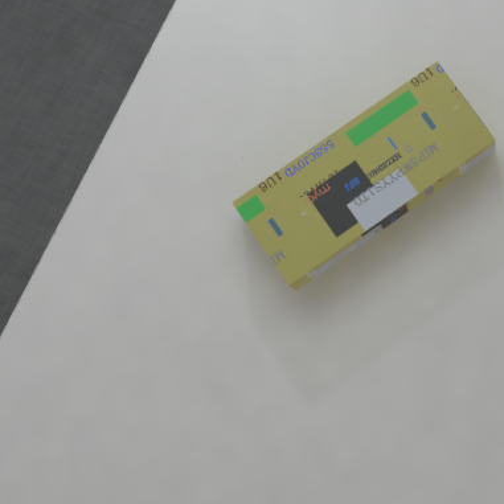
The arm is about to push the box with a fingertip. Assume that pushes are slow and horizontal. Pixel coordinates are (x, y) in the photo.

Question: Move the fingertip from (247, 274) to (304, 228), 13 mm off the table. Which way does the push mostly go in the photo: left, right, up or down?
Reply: right

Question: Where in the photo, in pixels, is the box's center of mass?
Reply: (367, 175)

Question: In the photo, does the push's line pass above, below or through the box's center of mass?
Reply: Through it

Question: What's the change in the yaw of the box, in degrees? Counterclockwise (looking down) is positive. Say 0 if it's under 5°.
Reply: 0
